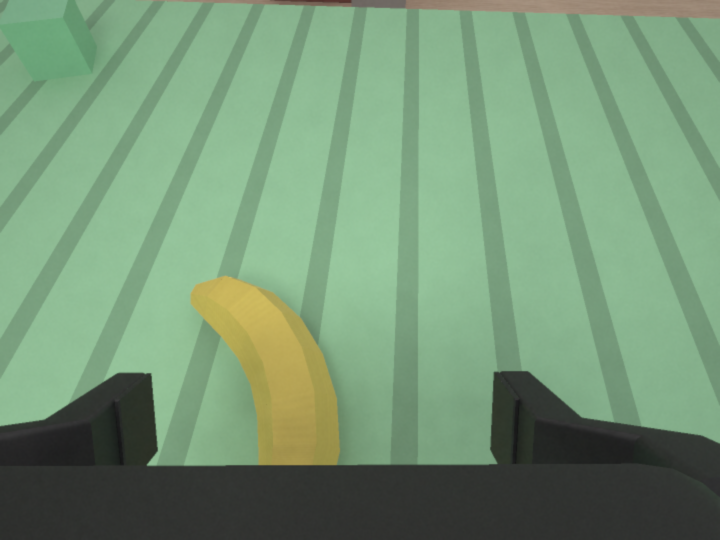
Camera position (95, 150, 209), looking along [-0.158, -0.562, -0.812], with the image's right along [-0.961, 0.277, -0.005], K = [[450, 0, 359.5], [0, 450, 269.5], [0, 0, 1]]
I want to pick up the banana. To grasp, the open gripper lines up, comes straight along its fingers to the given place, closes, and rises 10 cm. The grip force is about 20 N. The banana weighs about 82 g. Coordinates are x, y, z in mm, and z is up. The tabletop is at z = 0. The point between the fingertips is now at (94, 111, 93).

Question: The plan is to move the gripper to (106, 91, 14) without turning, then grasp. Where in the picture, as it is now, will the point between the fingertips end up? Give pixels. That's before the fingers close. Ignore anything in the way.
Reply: (298, 435)

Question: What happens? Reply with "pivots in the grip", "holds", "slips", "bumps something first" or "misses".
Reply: holds

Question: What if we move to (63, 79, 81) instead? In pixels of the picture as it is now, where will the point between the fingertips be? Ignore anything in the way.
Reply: (397, 304)

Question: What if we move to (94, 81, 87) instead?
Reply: (302, 325)

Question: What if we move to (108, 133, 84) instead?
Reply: (292, 527)

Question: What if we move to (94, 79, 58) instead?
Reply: (309, 358)
